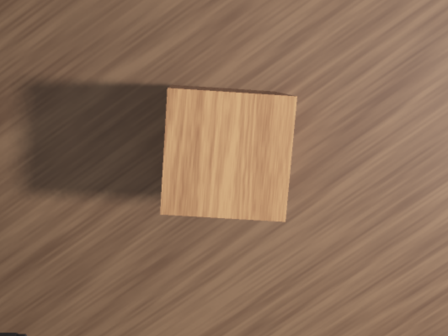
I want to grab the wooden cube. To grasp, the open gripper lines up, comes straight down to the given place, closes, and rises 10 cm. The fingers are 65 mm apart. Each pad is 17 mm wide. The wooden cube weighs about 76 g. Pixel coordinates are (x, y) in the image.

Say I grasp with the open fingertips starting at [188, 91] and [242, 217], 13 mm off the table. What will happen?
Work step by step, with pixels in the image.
Way in: a finger hits the wooden cube at [169, 102].
Answer: A finger hits the wooden cube on the way in.
